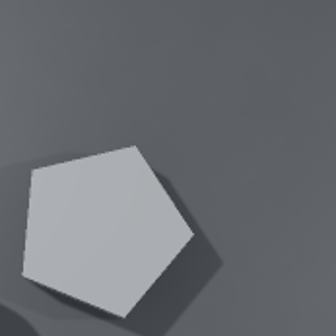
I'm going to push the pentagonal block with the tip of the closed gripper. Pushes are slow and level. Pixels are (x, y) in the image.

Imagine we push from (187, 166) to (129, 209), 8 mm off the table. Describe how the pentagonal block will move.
It slides along with almost no turn.
